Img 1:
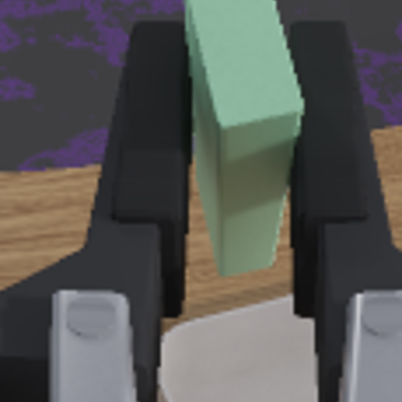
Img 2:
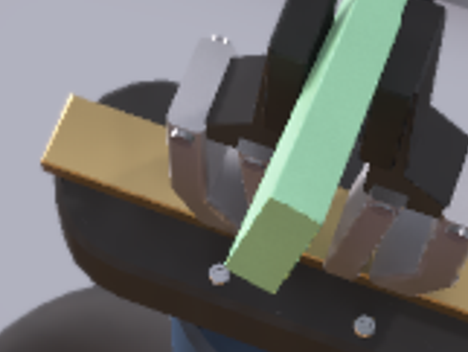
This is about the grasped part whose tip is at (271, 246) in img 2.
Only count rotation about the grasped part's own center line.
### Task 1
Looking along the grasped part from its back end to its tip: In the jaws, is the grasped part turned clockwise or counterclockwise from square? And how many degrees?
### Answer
counterclockwise, 13°
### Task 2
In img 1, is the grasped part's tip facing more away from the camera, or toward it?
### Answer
away
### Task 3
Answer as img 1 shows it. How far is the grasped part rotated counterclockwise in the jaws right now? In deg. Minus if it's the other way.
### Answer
+13
